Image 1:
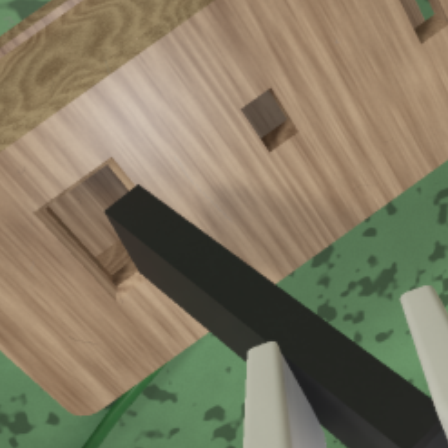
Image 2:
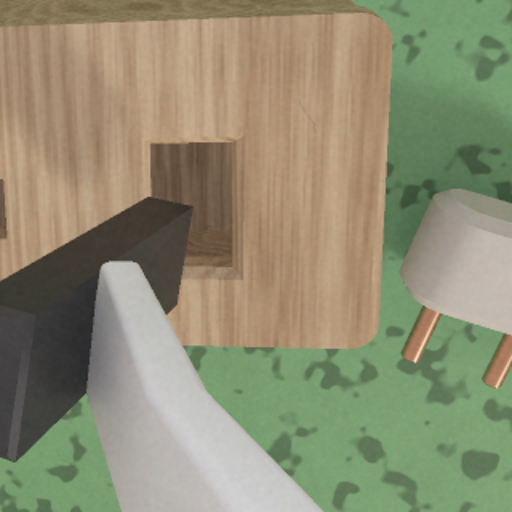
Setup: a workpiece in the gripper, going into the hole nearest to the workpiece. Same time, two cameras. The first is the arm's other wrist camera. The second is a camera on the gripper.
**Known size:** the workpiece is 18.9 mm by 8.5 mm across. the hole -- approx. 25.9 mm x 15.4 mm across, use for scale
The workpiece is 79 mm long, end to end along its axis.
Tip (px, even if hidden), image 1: [136, 227]
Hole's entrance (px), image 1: [114, 232]
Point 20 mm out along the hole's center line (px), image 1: [137, 283]
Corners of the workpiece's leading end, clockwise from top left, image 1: [106, 209], [133, 187], [164, 244], [138, 265]
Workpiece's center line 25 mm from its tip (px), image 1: [213, 288]
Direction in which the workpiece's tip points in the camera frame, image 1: [-0.65, -0.42, 0.64]
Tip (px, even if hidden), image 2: [163, 249]
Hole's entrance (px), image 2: [192, 209]
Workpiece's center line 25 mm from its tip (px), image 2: [123, 280]
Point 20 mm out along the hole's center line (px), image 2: [196, 252]
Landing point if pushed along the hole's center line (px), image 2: [163, 228]
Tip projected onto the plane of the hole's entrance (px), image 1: [124, 204]

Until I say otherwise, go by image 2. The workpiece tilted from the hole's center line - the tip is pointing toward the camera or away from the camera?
Away

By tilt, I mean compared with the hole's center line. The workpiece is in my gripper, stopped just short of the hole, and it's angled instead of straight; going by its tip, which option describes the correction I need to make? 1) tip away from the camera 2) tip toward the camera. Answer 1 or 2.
2

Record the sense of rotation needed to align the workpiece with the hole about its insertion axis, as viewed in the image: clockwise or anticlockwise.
anticlockwise

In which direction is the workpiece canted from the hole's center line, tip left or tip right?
Right

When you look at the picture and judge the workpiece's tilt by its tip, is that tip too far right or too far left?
The tip is too far right.

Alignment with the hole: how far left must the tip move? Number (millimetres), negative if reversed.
-5.6

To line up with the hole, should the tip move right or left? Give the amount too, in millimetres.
5.6 mm right

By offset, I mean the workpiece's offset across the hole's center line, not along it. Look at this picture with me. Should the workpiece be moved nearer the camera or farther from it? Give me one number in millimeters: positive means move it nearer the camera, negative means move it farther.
+3.8 mm

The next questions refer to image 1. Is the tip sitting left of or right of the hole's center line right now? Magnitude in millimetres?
4.4 mm right
